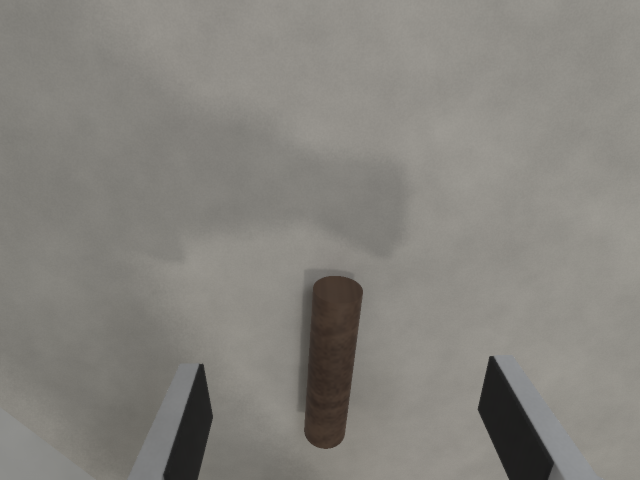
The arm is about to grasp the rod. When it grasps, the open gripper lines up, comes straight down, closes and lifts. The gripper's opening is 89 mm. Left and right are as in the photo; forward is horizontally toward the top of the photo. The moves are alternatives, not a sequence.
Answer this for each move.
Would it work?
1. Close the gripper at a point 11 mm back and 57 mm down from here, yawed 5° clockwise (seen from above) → No
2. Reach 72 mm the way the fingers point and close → Yes
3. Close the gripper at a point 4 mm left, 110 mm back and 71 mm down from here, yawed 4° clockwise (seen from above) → Yes
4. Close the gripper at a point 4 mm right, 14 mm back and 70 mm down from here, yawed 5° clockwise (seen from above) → Yes
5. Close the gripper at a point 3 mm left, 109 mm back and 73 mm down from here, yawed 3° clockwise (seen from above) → Yes
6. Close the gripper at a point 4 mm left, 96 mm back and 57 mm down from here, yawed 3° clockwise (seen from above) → No
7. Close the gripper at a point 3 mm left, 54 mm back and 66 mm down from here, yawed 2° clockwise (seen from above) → Yes
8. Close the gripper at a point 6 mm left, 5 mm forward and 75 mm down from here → No
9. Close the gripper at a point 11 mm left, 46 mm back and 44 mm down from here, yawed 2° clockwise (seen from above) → No
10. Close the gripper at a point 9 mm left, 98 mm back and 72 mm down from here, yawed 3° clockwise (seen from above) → Yes
